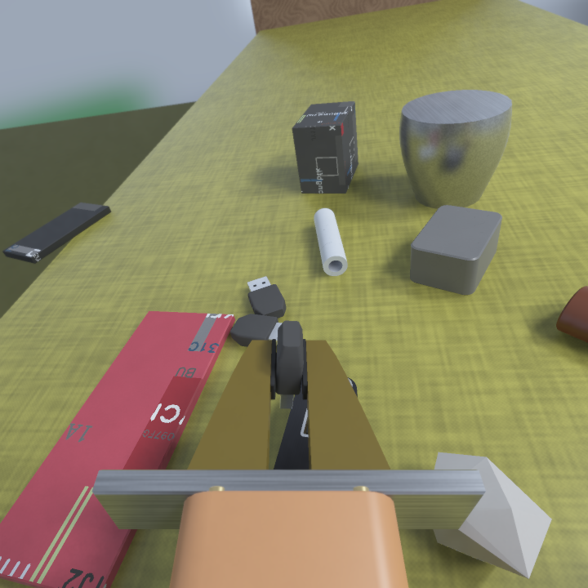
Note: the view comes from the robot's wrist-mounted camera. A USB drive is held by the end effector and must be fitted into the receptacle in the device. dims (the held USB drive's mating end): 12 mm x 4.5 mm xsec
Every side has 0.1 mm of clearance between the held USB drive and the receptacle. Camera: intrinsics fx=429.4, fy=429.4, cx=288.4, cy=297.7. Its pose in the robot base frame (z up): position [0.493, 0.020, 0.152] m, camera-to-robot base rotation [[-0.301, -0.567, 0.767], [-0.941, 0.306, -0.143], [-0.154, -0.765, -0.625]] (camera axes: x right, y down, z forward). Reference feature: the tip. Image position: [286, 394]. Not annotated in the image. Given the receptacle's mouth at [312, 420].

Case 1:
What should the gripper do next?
Swing the USB drive's tail end 11° left and 5° farther from the camera, pivoting on its tip. Turn it 14° clockwise, as seen from its tail end. Shift the USB drive 7.5 mm right and 4.1 mm closer to the camera. Then push it straight in.

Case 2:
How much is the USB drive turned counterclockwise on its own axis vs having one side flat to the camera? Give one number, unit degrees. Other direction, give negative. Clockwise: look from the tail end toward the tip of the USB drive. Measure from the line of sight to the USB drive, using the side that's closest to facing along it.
4

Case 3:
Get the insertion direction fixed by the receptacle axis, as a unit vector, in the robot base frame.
[0.00, 0.00, -1.00]

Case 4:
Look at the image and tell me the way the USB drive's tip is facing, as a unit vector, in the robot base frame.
[0.12, 0.18, -0.98]

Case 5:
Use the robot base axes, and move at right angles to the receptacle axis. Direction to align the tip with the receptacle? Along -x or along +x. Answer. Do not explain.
-x

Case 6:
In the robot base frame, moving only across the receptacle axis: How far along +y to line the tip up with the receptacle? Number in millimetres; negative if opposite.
-6.8
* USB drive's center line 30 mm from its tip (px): [290, 340]
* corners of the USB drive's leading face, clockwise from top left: [280, 381], [292, 381], [292, 409], [279, 409]
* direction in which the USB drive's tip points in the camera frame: [-0.05, 0.73, 0.68]
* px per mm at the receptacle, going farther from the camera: 2.3
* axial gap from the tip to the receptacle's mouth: 13.2 mm
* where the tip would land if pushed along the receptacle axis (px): [291, 416]
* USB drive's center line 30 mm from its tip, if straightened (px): [271, 336]
